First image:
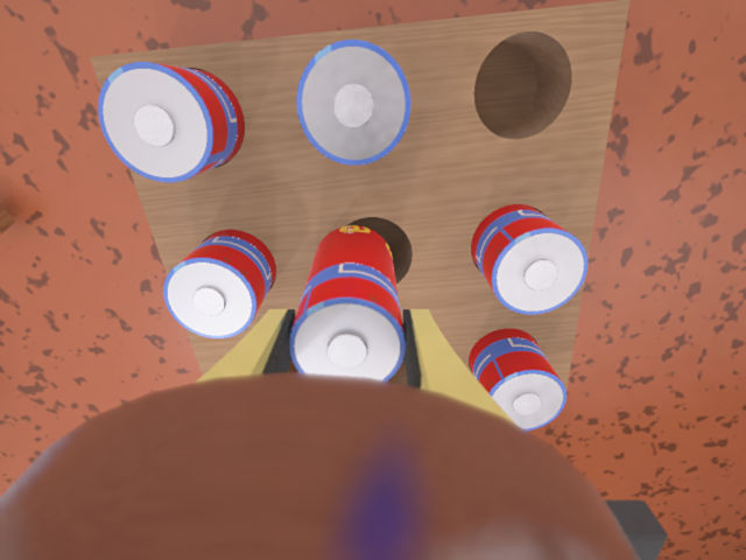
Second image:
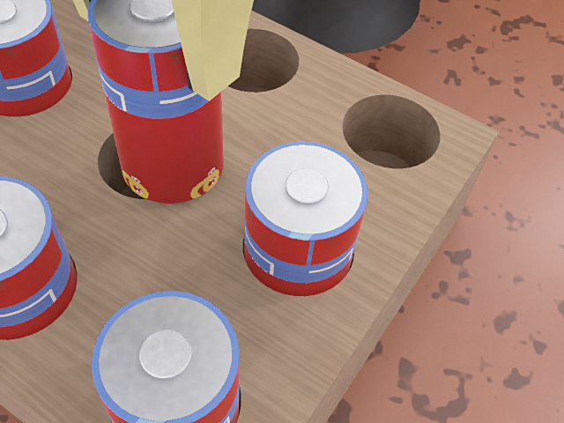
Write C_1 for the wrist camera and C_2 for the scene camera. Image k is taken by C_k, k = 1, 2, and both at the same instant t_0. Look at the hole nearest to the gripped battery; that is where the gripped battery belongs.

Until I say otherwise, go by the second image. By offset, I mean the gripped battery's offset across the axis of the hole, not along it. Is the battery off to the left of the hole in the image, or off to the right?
It's off to the right.
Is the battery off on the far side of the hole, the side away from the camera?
No
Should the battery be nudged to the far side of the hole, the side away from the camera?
Yes
